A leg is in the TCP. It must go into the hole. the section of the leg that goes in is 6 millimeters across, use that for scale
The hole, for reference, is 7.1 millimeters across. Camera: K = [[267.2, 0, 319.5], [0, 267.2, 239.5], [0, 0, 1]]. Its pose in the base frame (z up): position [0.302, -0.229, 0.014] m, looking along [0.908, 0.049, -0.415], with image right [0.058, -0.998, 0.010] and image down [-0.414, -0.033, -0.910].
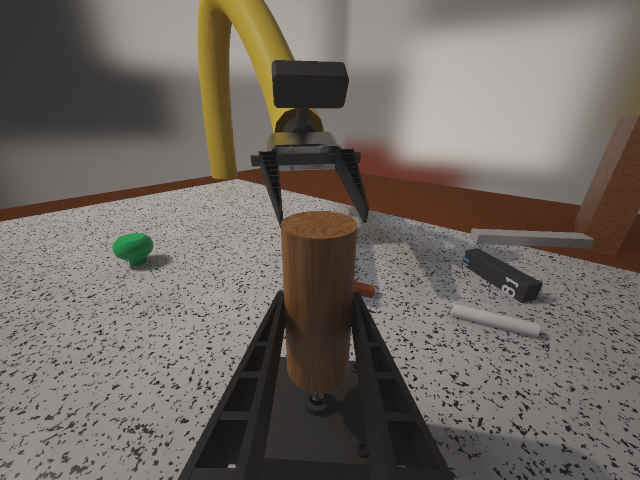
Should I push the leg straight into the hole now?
Yes. It's lined up and straight, so slide it straight in.
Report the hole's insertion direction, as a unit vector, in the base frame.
[0.00, 0.00, -1.00]
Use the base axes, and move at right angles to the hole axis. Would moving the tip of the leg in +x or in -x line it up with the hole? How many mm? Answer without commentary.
0.0 mm
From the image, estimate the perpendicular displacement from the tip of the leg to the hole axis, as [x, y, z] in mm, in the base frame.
[0.0, 0.0, 0.0]
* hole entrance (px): (317, 397)
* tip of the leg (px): (317, 395)
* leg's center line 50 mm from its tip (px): (318, 313)
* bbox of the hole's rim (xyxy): [310, 391, 324, 404]
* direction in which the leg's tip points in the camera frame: [-0.01, 0.91, 0.42]
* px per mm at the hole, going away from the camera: 2.0
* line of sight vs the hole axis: 35 degrees
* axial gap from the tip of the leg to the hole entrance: 1.4 mm
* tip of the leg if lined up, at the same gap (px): (317, 395)
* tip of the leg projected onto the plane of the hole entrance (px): (317, 397)
